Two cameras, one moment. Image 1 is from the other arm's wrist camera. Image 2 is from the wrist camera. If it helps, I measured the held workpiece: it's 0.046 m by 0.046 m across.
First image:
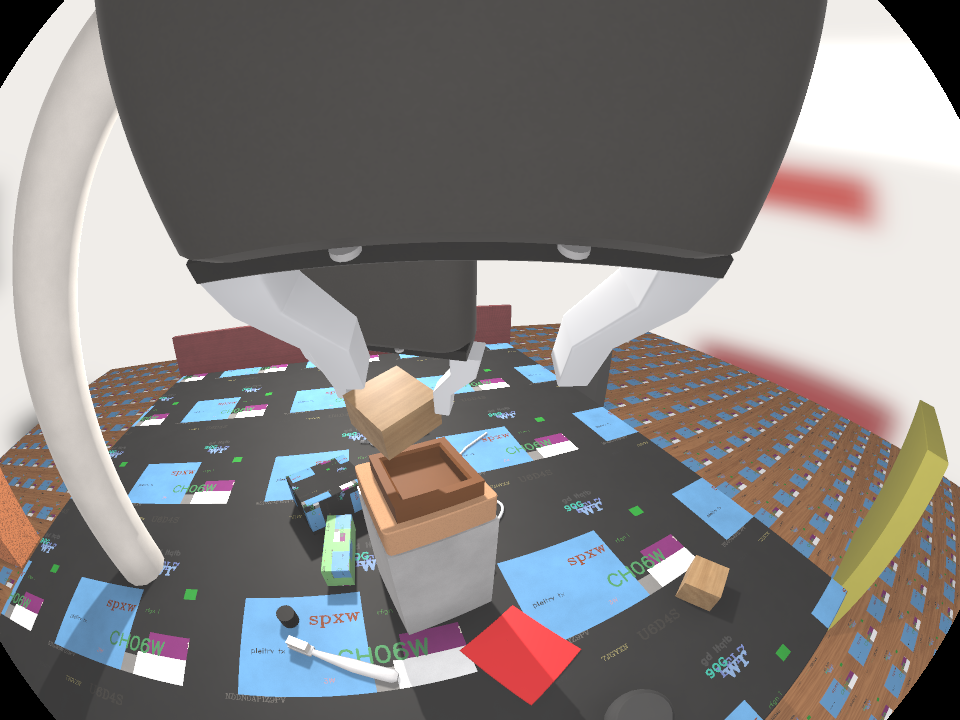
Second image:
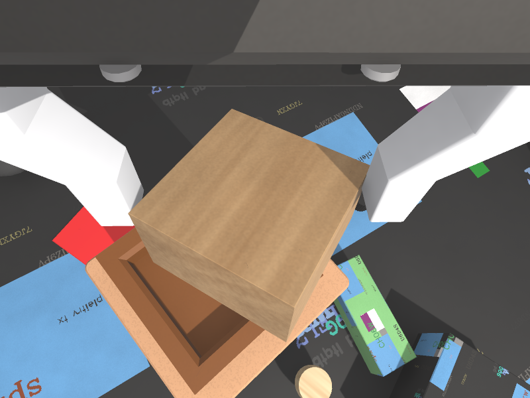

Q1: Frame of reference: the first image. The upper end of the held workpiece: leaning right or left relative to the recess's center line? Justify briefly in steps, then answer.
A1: Leading end at (395, 424)
20 mm back along its center line: (391, 402)
If it were straight, that would be at (393, 398)
The difference has a component of 1.9 px left
At about 1.49 px/mm, that's 1.9 / 1.49 = 1.3 mm
Its upper end leans asin(1.3 / 20) = 4° that way, so its leading end points right
=> left
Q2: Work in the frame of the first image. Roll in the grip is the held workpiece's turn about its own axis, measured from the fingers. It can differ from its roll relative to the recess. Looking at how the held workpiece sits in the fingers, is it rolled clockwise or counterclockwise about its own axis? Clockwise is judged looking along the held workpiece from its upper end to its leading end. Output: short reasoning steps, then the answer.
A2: Across its leading end, its midline runs from (368, 441) to (420, 408)
Square in the fingers, that would run from (383, 448) to (406, 402)
So it's rolled about 32° clockwise
=> clockwise
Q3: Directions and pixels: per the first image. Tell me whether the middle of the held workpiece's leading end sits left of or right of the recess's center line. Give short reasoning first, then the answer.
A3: Leading end at (395, 424), recess at (422, 468)
Gap along the axis ≈ 36.4 mm
Pushed straight in, it lands at (400, 465)
Its miss has a component of 22.3 px left
Scale that way ≈ 1.34 px/mm
Offset = 22.3 / 1.34 = 16.6 mm
=> left
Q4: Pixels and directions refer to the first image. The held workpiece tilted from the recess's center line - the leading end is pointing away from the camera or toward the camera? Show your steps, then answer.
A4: Leading end at (395, 424)
20 mm back along its center line: (391, 402)
If it were straight, that would be at (393, 398)
The difference has a component of 3.4 px toward the camera
At about 0.65 px/mm, that's 3.4 / 0.65 = 5.2 mm
Its upper end leans asin(5.2 / 20) = 15° that way, so its leading end points away from the camera
=> away
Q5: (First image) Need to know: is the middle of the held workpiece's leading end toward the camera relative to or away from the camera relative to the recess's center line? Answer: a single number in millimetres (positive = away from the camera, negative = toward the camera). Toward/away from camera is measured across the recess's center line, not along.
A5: +5.2
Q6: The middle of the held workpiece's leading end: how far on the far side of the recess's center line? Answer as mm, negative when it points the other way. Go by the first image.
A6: +5.2
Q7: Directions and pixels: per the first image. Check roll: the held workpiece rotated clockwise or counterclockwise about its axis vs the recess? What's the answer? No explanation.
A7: counterclockwise
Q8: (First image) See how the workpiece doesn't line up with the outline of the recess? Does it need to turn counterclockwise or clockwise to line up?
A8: clockwise
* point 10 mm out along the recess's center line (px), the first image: (421, 457)
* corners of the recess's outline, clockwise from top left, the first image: (381, 458), (439, 444), (468, 477), (402, 497)
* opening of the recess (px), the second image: (210, 266)
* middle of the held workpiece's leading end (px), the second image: (256, 239)
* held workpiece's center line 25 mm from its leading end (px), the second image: (256, 192)
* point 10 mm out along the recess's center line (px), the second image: (208, 261)
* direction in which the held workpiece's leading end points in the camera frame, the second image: [-0.02, 0.59, 0.80]
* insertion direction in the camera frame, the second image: [-0.07, 0.36, 0.93]
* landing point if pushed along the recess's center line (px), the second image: (252, 261)
